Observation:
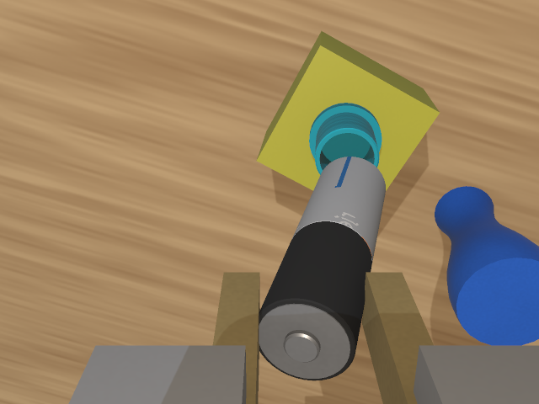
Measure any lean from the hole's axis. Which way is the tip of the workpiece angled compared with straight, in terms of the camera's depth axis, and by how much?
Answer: Toward the camera, 2°

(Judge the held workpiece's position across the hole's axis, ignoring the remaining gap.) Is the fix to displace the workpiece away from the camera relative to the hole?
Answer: Yes

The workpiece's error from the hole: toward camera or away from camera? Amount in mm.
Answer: Toward camera, 5 mm.

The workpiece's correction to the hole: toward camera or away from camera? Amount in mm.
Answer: Away from camera, 5 mm.

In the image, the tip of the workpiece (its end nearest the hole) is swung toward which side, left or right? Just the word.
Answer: right

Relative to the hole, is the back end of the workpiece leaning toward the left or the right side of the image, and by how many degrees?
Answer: Toward the left side, 10 degrees
